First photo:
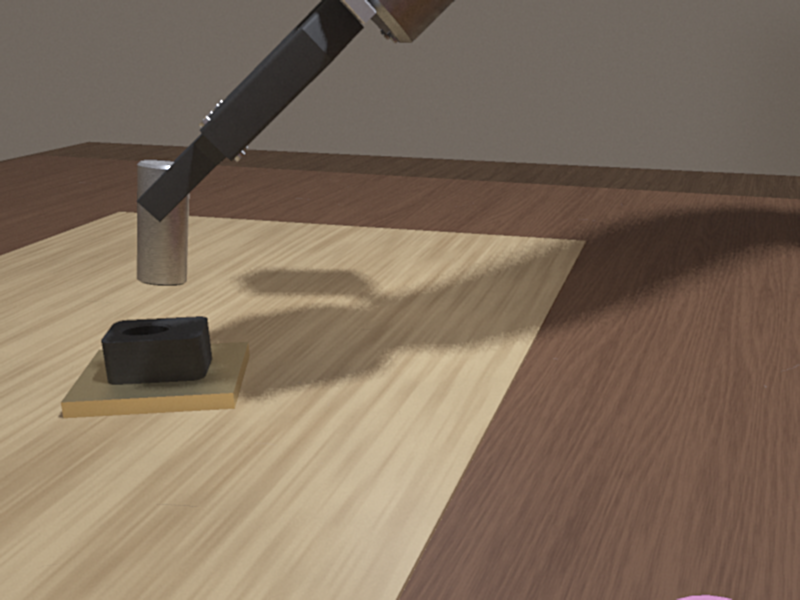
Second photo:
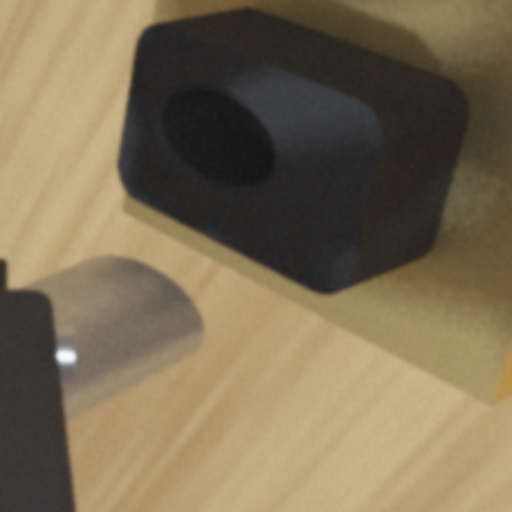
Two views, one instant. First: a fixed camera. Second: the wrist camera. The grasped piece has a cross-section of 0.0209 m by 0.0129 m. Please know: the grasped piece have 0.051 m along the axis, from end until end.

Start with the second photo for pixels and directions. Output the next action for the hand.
Tilt the grasped piece's back end 3° toward the top of the picture and 7° further from the camera, pivoting on its tip. Roll it 3° clockwise, as seen from its back end. Move the grasped piece 18.7 mm toward the top of the picture and 3.2 mm further from the camera. Then slide it straight in.
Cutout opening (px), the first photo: (145, 329)
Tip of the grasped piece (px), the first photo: (161, 282)
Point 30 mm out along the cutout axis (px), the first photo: (136, 265)
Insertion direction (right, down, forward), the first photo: [0.03, 0.94, 0.33]
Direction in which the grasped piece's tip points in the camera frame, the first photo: [-0.10, 0.95, 0.29]
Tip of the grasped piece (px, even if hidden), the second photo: (140, 305)
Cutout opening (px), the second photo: (211, 138)
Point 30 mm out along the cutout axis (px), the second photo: (60, 178)
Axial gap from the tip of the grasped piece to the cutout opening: 26.1 mm
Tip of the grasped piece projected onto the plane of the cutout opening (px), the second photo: (268, 259)
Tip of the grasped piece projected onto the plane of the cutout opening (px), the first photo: (169, 338)
